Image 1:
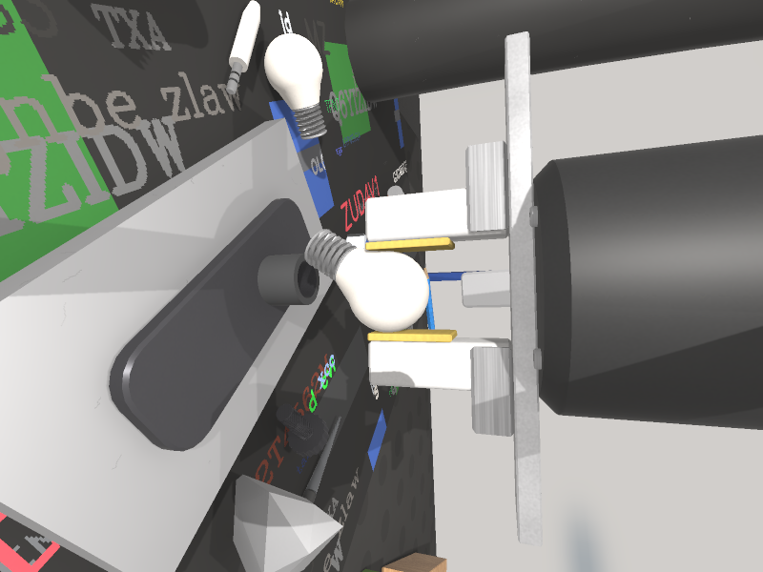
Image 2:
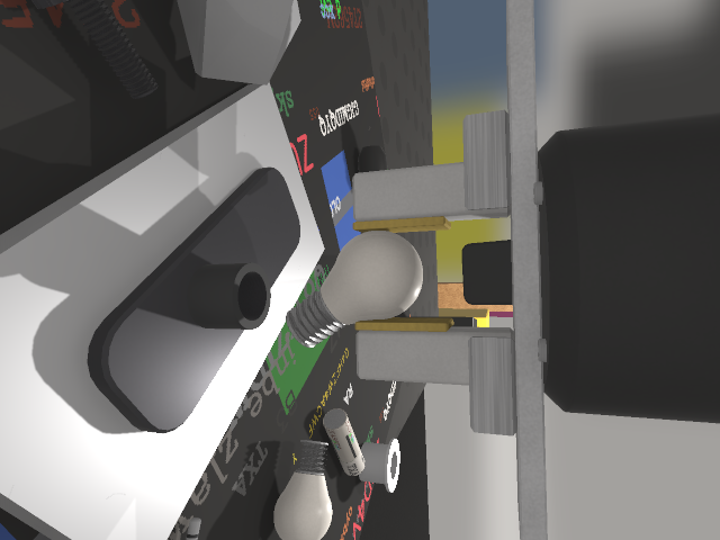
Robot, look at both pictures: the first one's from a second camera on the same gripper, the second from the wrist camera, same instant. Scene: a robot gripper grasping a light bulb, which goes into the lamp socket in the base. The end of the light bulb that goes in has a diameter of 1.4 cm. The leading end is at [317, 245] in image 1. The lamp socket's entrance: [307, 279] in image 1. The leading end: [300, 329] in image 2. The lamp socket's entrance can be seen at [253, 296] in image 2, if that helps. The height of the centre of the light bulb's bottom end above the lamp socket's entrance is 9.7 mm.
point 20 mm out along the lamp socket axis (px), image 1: [357, 277]
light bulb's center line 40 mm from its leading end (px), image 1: [414, 308]
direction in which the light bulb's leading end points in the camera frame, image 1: [-0.80, -0.52, 0.29]
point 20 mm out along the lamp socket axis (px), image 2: [315, 295]
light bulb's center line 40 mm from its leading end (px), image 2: [406, 255]
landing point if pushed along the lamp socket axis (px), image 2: [272, 328]
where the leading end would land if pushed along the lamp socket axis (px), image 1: [292, 247]
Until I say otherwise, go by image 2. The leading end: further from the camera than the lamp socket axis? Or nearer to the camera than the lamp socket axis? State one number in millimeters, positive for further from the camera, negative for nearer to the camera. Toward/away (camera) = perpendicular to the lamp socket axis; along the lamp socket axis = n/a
11.1
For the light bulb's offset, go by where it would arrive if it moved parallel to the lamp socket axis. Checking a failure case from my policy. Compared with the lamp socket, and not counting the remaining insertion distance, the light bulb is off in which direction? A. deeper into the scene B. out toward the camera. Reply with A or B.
A
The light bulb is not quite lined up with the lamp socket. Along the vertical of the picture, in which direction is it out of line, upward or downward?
Downward
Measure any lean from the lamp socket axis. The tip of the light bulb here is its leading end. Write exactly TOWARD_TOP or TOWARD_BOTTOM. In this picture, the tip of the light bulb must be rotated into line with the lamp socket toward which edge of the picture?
TOWARD_TOP
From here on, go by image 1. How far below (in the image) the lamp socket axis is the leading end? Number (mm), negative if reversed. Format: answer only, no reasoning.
-11.7
